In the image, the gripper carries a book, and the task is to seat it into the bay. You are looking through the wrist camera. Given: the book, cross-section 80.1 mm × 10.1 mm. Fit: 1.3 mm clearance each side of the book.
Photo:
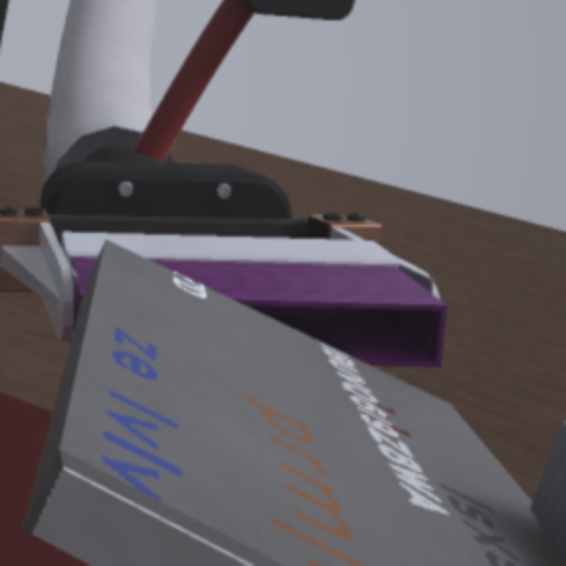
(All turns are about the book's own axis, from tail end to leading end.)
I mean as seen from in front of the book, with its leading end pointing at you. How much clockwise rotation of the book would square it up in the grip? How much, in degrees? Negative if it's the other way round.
22
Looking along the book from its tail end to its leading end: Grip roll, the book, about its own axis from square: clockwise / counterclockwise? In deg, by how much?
22° clockwise
